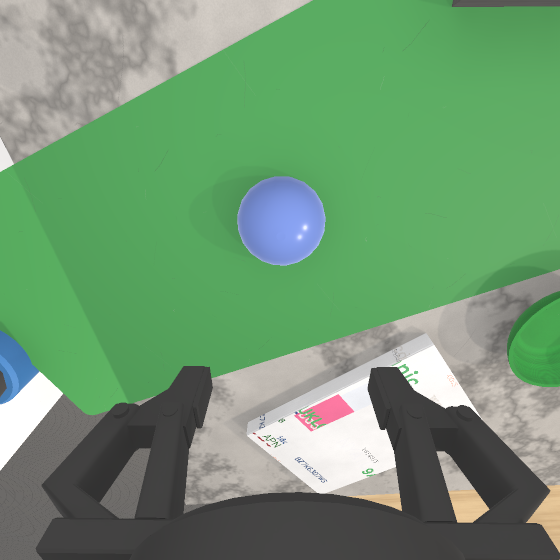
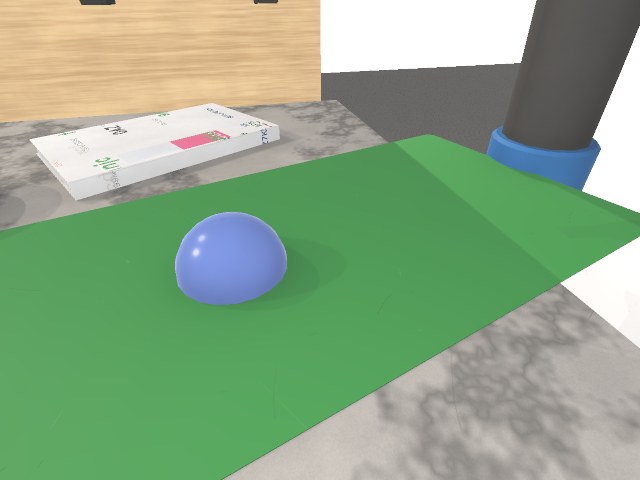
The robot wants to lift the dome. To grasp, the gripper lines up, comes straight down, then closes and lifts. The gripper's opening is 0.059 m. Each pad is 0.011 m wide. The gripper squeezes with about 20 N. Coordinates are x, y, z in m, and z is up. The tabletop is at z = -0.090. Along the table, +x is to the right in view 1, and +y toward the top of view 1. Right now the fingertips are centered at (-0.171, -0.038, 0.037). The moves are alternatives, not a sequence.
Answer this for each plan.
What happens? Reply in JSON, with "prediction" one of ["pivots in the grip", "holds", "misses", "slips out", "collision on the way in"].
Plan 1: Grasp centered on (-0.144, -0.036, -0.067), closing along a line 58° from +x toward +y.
{"prediction": "misses"}
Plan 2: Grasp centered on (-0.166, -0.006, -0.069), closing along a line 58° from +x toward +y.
{"prediction": "collision on the way in"}
